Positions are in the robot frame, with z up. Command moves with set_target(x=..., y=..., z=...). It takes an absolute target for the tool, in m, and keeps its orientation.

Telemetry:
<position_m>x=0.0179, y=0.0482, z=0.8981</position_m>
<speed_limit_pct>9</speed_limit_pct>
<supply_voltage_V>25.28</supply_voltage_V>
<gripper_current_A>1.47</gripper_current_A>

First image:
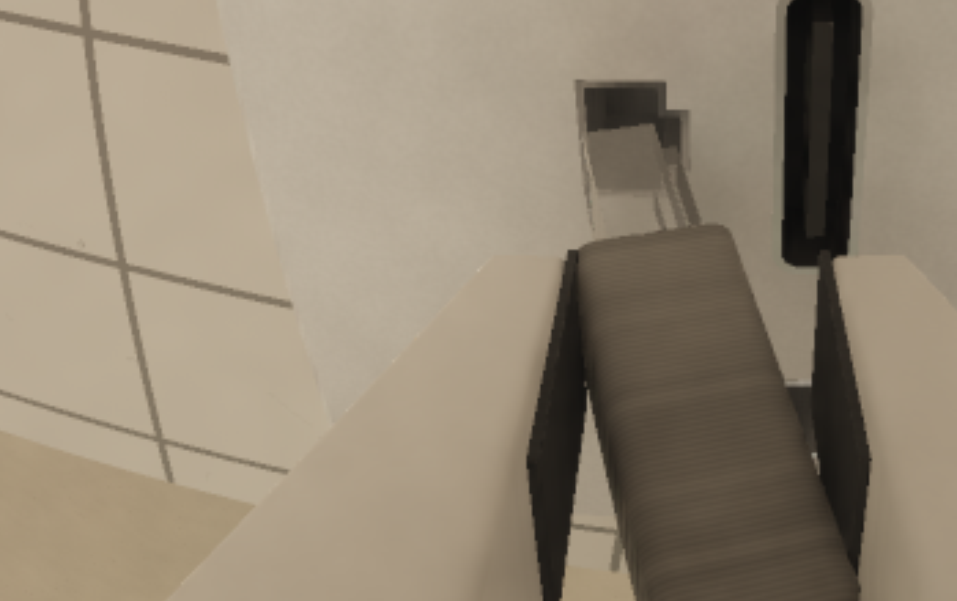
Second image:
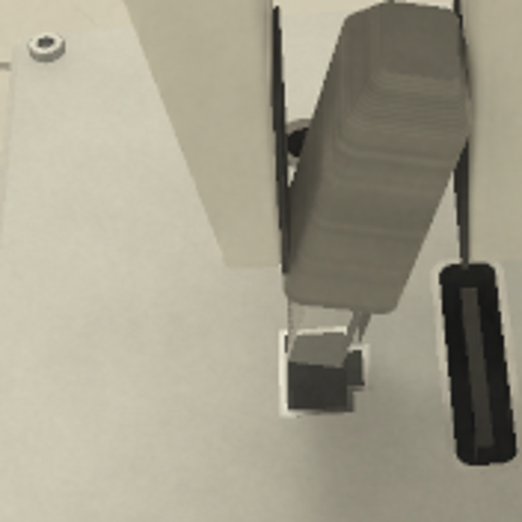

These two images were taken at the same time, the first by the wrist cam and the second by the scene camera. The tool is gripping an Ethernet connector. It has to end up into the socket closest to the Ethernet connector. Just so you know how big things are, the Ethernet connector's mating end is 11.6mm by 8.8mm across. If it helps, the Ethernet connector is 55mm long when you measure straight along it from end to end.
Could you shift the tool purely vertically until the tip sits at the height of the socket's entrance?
set_target(x=0.0179, y=0.0482, z=0.8909)

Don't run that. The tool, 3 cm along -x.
set_target(x=-0.0121, y=0.0482, z=0.8981)

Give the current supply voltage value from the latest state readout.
25.28 V
